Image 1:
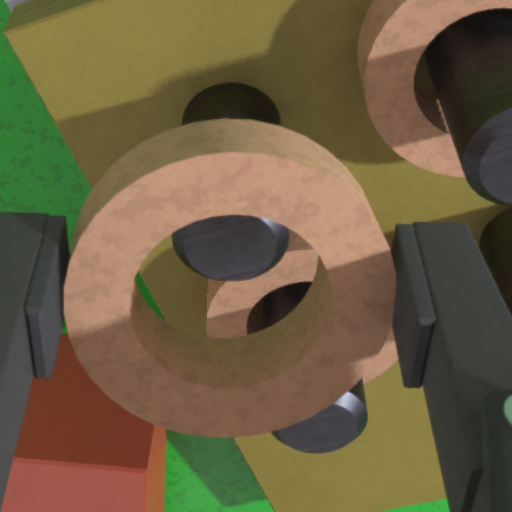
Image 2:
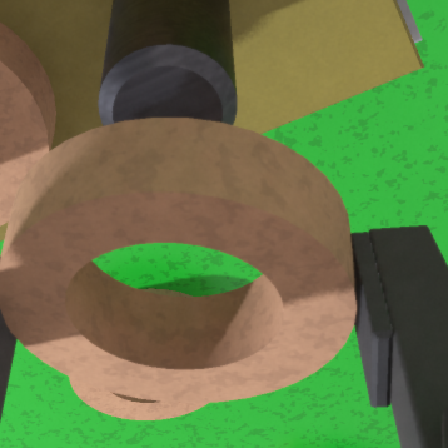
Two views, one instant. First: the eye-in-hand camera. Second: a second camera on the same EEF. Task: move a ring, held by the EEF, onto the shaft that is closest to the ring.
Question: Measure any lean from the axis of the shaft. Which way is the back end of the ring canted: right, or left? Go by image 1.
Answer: It's canted right.

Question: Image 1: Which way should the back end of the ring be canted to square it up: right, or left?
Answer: It should be canted left.

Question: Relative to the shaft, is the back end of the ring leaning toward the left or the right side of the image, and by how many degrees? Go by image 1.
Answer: Toward the right side, 4.3 degrees

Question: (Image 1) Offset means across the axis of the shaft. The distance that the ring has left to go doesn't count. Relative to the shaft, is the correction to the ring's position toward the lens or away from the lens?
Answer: Away from the lens

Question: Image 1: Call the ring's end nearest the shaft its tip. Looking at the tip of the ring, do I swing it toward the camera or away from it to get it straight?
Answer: Toward

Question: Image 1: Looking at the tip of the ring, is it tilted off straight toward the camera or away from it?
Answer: Away

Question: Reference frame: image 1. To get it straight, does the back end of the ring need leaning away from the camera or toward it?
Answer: Away from the camera
